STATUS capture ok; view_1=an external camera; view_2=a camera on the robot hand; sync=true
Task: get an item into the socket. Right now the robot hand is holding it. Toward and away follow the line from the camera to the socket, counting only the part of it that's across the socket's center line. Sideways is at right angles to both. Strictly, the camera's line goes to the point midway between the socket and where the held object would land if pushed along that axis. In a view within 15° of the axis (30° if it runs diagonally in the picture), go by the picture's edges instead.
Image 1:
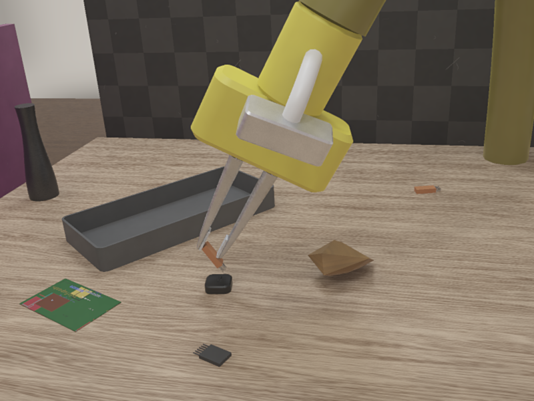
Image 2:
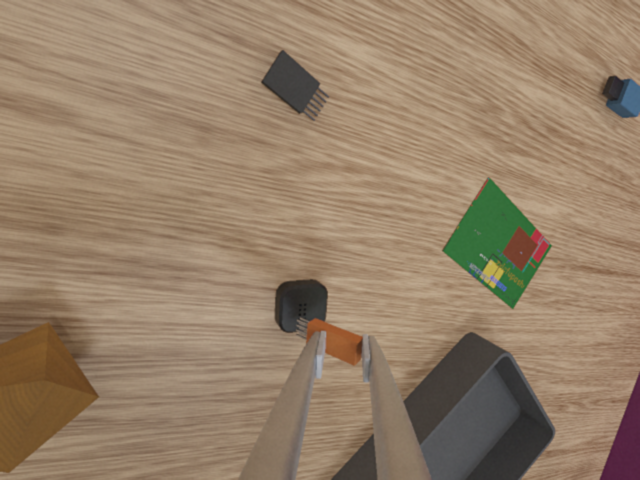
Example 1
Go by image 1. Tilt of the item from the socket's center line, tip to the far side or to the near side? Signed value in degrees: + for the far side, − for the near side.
-9
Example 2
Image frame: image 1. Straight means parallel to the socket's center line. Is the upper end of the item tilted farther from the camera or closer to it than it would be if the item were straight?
farther
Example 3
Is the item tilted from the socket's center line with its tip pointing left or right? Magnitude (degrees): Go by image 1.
32° right
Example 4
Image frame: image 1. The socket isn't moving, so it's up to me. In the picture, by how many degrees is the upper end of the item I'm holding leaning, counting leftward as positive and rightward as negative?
32°
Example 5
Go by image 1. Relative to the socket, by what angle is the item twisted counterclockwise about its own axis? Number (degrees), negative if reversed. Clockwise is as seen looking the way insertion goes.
1
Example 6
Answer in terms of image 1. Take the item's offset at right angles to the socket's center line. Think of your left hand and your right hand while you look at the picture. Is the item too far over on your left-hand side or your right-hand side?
It's too far over on the right-hand side.
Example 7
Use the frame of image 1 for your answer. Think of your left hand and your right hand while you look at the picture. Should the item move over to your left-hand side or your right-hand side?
It should move over to the left-hand side.
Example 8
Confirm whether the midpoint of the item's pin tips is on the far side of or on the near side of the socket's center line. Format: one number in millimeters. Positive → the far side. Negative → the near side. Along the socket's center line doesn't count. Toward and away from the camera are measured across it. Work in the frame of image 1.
1.8
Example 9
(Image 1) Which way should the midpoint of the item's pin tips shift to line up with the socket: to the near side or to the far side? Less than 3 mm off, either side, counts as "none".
none
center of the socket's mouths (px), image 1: [219, 279]
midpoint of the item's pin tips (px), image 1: [224, 269]
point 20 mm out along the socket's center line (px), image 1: [218, 261]
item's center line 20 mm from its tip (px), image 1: [212, 254]
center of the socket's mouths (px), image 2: [302, 312]
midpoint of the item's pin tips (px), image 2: [298, 326]
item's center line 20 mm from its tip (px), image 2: [334, 341]
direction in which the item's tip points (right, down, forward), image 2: [-0.83, -0.21, 0.51]
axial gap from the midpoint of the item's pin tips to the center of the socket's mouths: 8.9 mm
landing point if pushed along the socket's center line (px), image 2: [292, 318]
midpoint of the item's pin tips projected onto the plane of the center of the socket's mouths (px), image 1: [225, 277]
